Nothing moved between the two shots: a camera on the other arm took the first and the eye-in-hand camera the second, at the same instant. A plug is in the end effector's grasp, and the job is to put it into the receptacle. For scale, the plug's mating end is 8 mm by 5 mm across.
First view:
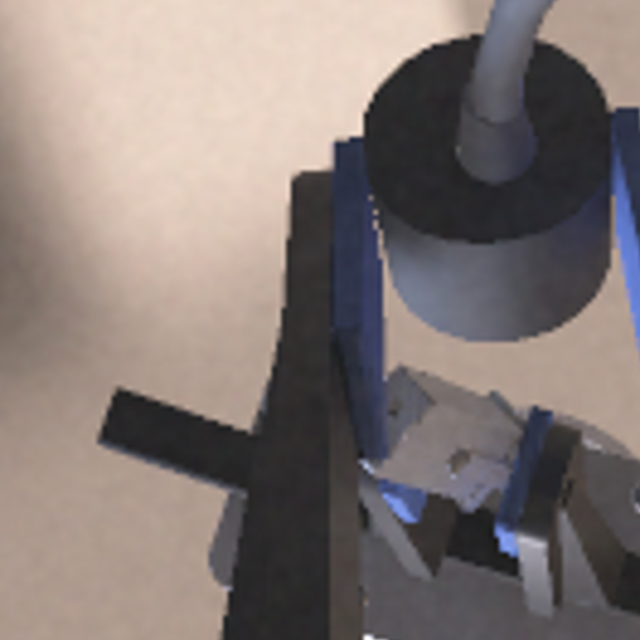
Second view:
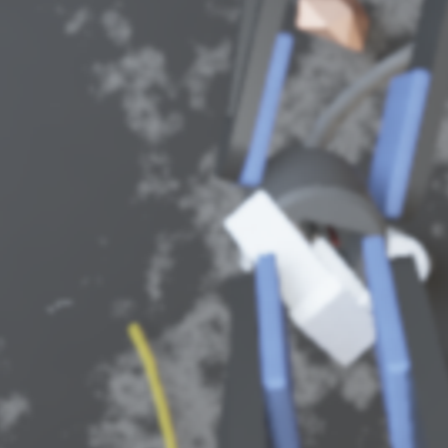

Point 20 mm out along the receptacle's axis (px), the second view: (354, 321)
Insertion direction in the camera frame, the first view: [-0.01, -0.53, -0.85]
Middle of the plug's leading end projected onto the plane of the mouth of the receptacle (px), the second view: (251, 180)
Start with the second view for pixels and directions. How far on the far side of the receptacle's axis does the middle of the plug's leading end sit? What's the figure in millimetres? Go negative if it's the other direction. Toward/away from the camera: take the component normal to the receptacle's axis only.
-11
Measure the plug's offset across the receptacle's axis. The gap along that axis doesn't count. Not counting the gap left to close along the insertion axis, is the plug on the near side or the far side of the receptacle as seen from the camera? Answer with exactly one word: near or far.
near
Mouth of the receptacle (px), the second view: (328, 246)
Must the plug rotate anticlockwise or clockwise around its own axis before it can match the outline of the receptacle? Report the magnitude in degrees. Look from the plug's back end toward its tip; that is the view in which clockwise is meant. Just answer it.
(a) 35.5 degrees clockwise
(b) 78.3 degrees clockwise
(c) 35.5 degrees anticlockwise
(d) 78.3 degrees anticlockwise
c
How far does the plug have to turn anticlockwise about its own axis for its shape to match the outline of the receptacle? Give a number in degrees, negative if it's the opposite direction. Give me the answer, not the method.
35.5
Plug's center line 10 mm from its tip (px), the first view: (444, 438)
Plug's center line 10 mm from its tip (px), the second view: (305, 279)
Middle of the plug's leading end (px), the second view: (261, 224)
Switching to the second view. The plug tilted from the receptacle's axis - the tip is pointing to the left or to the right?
Left
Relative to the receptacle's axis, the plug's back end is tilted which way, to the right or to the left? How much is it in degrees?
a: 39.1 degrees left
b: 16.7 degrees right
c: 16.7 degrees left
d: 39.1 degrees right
b
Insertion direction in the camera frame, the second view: [-0.18, -0.41, 0.90]
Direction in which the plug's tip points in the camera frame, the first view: [-0.41, -0.30, -0.86]
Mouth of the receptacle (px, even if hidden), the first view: (508, 260)
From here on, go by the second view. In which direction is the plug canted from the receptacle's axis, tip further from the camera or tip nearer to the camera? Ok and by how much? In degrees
Nearer, 21.0 degrees
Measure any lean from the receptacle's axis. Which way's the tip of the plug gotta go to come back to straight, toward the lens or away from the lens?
Away
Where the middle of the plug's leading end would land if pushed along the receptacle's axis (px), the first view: (364, 347)
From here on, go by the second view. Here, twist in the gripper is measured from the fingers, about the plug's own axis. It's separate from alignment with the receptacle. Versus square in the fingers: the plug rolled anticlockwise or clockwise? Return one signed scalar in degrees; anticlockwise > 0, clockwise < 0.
26.3
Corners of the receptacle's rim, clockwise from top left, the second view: (301, 218), (368, 233), (354, 273), (288, 259)
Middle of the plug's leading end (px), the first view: (384, 418)
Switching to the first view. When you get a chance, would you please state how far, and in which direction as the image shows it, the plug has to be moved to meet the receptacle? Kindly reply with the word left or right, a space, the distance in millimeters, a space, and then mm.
right 12 mm
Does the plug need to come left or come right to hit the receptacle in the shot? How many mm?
Right, 12 mm
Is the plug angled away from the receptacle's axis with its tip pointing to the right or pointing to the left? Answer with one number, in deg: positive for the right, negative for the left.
-25.8
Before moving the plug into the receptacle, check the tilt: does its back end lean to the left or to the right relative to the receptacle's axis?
Right
